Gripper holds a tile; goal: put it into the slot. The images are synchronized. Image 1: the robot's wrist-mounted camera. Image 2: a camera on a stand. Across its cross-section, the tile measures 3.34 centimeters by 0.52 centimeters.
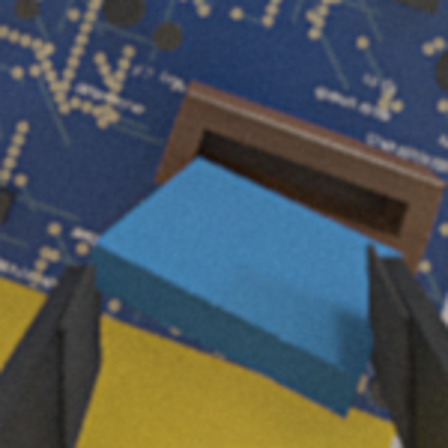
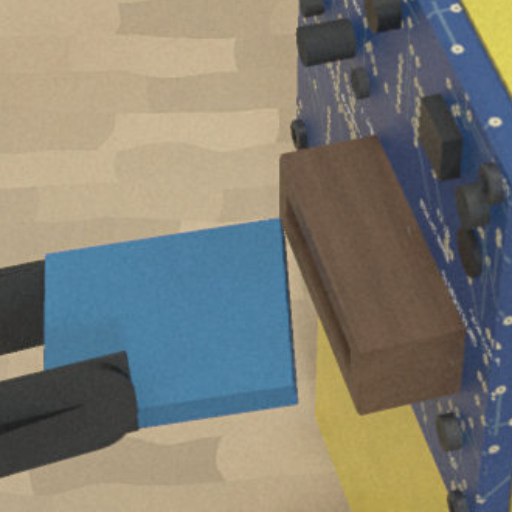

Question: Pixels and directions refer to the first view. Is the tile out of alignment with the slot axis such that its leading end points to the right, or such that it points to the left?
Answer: right
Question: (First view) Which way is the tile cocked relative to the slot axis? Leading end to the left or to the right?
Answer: right
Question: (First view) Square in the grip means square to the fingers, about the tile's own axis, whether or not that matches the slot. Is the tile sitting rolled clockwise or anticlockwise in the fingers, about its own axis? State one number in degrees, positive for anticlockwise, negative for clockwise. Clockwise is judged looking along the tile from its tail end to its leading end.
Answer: -22
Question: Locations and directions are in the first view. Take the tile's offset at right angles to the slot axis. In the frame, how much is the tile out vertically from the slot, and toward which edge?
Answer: 4.6 mm, toward the bottom edge
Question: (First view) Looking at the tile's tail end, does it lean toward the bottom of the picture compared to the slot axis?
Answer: yes
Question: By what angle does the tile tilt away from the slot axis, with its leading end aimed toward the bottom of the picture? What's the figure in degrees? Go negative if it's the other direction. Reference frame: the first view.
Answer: -5
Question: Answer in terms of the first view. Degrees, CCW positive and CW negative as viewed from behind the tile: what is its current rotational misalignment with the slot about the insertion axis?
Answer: -2°
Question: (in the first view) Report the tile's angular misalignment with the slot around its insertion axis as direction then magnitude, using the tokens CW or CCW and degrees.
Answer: CW 2
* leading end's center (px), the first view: (291, 220)
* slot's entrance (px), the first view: (300, 183)
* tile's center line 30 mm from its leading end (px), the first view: (237, 297)
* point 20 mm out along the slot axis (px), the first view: (310, 211)
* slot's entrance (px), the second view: (317, 281)
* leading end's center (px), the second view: (289, 308)
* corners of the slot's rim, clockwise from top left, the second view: (286, 193), (350, 350), (349, 375), (286, 218)
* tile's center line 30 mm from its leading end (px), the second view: (102, 337)
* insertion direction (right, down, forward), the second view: [0.95, -0.18, 0.25]
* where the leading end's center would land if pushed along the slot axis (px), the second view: (316, 302)
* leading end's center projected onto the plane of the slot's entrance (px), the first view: (290, 213)
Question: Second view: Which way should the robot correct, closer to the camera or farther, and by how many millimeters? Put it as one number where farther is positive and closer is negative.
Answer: -3.7 mm
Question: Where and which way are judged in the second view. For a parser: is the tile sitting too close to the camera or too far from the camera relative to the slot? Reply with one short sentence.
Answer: It is too far from the camera.
